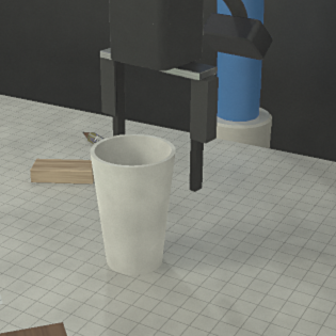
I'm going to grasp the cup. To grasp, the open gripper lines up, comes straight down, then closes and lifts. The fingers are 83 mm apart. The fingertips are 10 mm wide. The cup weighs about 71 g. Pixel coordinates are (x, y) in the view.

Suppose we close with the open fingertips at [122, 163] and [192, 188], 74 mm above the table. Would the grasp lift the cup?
No.
